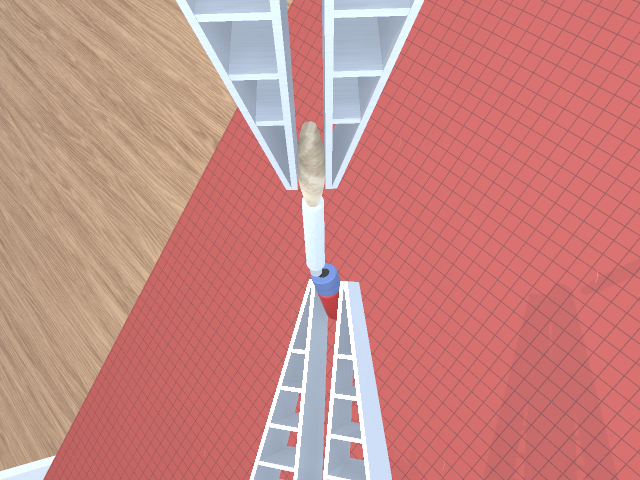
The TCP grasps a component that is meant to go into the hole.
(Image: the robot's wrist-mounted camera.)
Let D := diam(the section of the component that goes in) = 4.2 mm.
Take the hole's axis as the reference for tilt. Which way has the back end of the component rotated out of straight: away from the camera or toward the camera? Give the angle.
Toward the camera, 20°
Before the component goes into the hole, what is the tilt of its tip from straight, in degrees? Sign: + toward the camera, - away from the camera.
-20°
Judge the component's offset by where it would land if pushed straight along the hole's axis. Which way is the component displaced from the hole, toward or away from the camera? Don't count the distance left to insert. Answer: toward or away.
toward
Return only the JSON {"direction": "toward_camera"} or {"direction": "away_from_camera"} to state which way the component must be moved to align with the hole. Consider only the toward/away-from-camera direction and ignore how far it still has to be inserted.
{"direction": "away_from_camera"}
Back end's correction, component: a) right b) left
b
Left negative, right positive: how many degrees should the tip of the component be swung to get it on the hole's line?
9°
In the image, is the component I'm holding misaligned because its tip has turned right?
No
